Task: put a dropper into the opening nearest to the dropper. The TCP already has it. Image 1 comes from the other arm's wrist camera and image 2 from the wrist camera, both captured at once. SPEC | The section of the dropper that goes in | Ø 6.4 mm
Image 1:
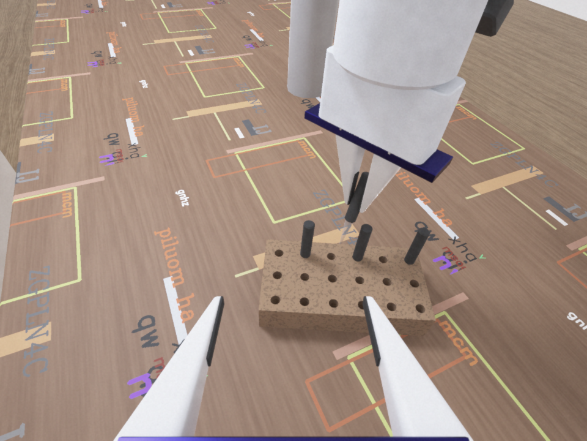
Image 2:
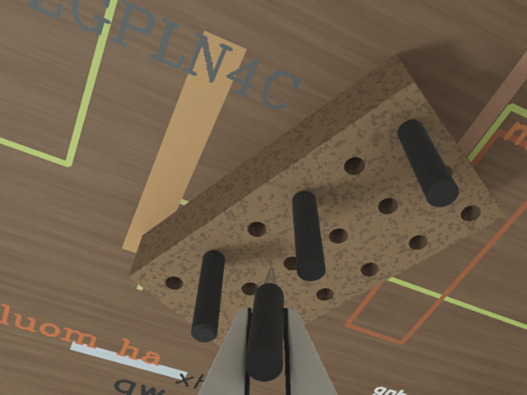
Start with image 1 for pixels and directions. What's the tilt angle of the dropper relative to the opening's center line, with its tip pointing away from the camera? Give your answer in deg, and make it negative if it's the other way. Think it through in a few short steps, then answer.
If it were straight, the dropper would be seen about 40° from end-on
It's seen about 60° from end-on
Its back end leans 60 - 40 = 20° away from the camera, so its tip points towards the camera
Final answer: -20
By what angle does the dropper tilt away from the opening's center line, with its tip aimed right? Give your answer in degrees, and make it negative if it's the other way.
-7
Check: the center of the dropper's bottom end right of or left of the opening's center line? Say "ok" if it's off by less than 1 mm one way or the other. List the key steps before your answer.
Tip at (340, 243), opening at (331, 256)
Gap along the axis ≈ 21.6 mm
Pushed straight in, it lands at (336, 259)
Its miss has a component of 5.6 px right
Scale that way ≈ 1.2 px/mm
Offset = 5.6 / 1.2 = 4.7 mm
Final answer: Right
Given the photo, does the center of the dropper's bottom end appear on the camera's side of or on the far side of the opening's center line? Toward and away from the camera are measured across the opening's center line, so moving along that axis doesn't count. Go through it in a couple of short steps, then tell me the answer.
Image 1: tip at (340, 243), opening at (331, 256)
Image 2: tip at (271, 268), opening at (257, 229)
Let g be the gap along the axis, d the offset away from image 1's camera, and s the offset to the right in image 1
s ≈ 4.7 mm
In image 1 it looks 11.3 mm out along the axis: 0.61 g + 0.79 d - 0.01 s = 11.3
In image 2 it looks 13.2 mm out along the axis: 0.61 g - 0.7 d - 0.37 s = 13.2
Solving: g = 21.7 mm, d = -2.4 mm
Final answer: Camera's side
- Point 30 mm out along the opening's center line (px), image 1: (336, 233)
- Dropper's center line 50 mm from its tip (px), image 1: (362, 187)
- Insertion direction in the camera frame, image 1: [-0.06, 0.68, 0.73]
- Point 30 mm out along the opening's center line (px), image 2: (255, 285)
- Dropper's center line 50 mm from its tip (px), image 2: (265, 342)
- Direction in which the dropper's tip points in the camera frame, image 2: [0.04, -0.23, 0.97]
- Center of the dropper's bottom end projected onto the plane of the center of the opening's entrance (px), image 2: (271, 229)
